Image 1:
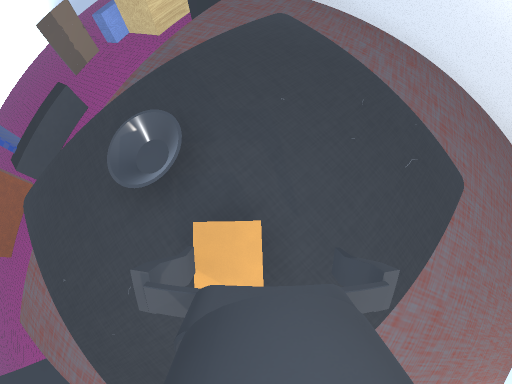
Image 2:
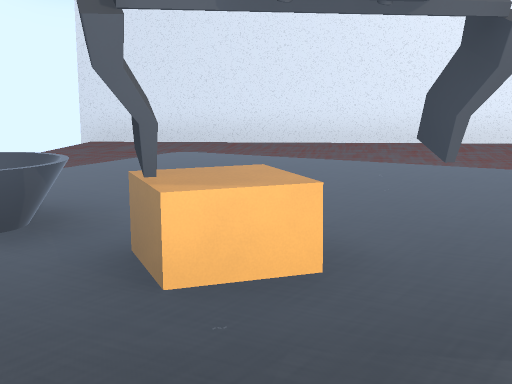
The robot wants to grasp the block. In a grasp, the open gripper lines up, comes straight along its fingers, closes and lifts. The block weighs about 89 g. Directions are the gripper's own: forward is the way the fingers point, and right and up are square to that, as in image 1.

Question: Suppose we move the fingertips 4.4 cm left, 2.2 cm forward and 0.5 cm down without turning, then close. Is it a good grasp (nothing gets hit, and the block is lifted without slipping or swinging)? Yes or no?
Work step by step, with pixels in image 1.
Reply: Open fingertips: (156, 250) and (275, 257)
Their height above the table: 1.6 cm
Way in: clear.
The fingers overlap it by 2.0 cm from their tips.
Width at the pads: 5.5 cm
Once gripped, the pads press on it head-on.
Weight: about 89 g
Center of mass: (229, 255)
The pads can hold that.
Answer: Yes

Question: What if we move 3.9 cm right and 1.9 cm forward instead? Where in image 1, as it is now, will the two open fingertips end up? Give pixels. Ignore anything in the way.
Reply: (245, 253) and (363, 249)

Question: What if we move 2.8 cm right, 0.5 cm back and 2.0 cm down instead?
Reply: (230, 287) and (361, 281)
